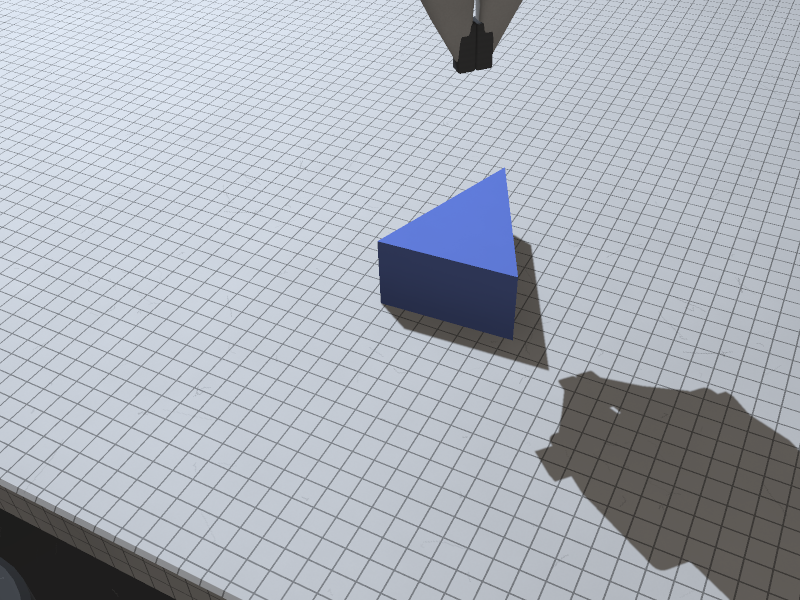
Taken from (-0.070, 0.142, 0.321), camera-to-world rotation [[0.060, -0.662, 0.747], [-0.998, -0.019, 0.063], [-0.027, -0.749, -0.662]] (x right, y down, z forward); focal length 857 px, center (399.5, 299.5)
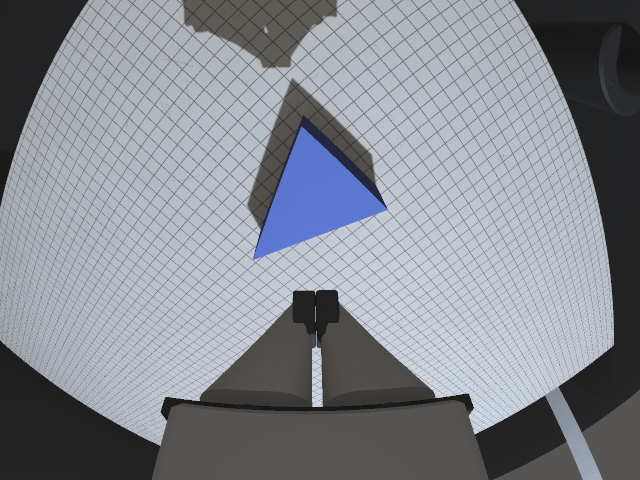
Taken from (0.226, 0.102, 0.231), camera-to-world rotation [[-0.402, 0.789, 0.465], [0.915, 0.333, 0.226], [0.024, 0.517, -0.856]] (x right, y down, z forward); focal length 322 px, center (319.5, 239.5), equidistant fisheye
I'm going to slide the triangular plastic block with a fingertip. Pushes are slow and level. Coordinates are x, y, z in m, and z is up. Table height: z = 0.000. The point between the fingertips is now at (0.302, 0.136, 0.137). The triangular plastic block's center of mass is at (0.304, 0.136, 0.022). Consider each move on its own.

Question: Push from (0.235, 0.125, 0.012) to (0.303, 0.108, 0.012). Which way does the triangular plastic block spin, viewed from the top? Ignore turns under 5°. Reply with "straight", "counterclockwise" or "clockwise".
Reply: counterclockwise

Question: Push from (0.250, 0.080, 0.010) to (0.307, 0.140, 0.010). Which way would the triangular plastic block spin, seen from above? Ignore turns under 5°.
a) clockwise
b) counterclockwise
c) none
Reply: a

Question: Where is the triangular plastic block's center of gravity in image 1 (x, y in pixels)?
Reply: (466, 257)

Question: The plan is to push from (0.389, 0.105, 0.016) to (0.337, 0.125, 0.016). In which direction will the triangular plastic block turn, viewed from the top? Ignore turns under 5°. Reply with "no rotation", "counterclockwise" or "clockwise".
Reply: no rotation

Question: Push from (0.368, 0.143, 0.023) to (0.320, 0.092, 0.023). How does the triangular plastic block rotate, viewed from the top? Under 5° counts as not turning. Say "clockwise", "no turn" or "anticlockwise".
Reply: clockwise

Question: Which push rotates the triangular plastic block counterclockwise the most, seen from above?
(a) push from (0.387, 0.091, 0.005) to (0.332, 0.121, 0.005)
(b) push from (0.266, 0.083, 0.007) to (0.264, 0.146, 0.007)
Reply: (a)

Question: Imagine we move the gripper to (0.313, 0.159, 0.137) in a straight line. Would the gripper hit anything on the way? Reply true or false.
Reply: false

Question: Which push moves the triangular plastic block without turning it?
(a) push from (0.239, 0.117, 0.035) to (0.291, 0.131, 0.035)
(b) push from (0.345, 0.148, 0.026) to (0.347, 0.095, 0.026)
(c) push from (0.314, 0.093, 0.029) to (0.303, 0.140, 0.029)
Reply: (c)

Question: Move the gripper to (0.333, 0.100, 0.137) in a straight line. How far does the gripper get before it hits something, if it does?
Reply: All the way
